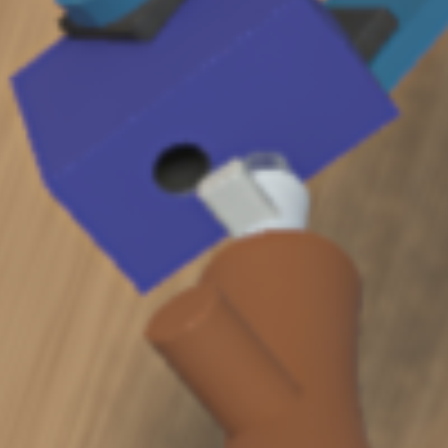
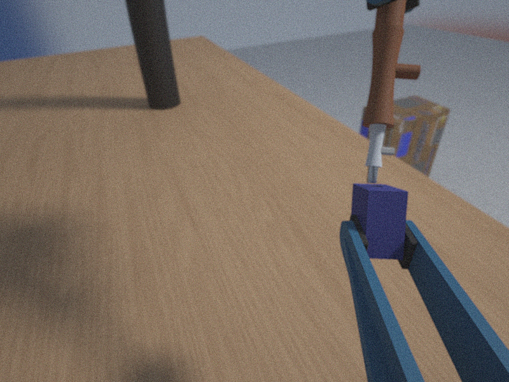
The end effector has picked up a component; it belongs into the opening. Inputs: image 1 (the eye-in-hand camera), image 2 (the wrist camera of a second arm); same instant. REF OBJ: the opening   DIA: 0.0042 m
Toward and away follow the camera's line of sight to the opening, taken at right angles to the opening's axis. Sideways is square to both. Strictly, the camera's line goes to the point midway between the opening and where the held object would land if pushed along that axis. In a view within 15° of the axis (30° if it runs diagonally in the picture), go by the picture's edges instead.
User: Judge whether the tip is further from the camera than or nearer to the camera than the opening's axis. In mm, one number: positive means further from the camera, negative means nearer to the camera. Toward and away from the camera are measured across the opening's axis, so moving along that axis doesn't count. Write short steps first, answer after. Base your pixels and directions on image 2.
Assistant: Image 2: tip at [371, 182], opening at [377, 186]
Image 1: tip at [262, 172], opening at [181, 168]
Let g be the gap along the axis, d the offset away from image 2's camera, and s the offset to the right in image 2
s ≈ -2.1 mm
In image 2 it looks 1.1 mm out along the axis: 1.0 g + 0.1 d = 1.1
In image 1 it looks 5.3 mm across the axis (right is positive): -1.0 d + 0.04 s = 5.3
Solving: g = 1.6 mm, d = -5.4 mm
Answer: -5.4
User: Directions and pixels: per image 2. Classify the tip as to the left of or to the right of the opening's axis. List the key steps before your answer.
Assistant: Tip at [371, 182], opening at [377, 186]
Gap along the axis ≈ 1.6 mm
Pushed straight in, it lands at [371, 187]
Its miss has a component of 5.9 px to the left
Scale that way ≈ 2.81 px/mm
Offset = 5.9 / 2.81 = 2.1 mm
Answer: Left
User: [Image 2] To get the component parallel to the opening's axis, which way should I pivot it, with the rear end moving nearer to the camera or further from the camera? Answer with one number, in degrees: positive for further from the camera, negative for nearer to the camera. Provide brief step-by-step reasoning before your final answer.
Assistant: Tip at [371, 182]
50 mm back along its center line: [386, 49]
If it were straight, that would be at [380, 41]
The difference has a component of 6.2 px further from the camera
At about 0.85 px/mm, that's 6.2 / 0.85 = 7.3 mm
Its rear end leans asin(7.3 / 50) = 8° that way, so its tip points nearer to the camera
Answer: -8
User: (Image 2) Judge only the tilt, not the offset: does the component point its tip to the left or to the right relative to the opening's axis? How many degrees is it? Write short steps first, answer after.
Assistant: Tip at [371, 182]
50 mm back along its center line: [386, 49]
If it were straight, that would be at [380, 41]
The difference has a component of 5.9 px to the right
At about 2.98 px/mm, that's 5.9 / 2.98 = 2.0 mm
Its rear end leans asin(2.0 / 50) = 2° that way, so its tip points to the left
Answer: Left, 2°
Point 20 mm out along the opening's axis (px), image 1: [232, 279]
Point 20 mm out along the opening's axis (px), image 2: [380, 133]
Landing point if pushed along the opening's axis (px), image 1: [258, 164]
